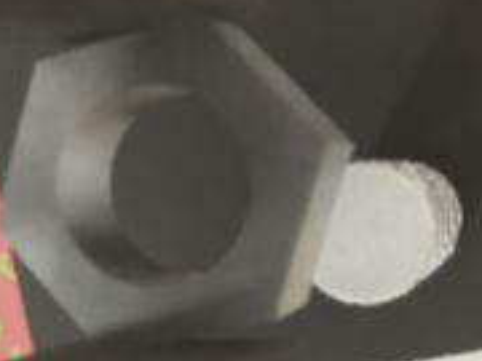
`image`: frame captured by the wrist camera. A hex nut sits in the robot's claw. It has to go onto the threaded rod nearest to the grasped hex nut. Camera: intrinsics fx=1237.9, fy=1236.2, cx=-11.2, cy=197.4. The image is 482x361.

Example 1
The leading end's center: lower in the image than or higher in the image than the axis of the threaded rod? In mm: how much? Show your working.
Leading end at (195, 183), threaded rod at (361, 234)
Gap along the axis ≈ 21.0 mm
Pushed straight on, it lands at (261, 177)
Its miss has a component of 54.3 px toward the top of the picture
Scale that way ≈ 11.92 px/mm
Offset = 54.3 / 11.92 = 4.6 mm
Final answer: Higher, 4.6 mm
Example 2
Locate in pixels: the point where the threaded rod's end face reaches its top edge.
(362, 164)
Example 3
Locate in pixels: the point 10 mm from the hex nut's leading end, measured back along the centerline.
(151, 186)
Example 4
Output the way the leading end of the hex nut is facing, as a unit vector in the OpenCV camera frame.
[0.42, -0.03, 0.91]
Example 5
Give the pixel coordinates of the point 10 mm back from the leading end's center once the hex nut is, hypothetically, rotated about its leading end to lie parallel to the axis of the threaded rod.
(151, 186)
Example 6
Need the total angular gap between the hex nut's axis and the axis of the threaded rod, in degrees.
0°
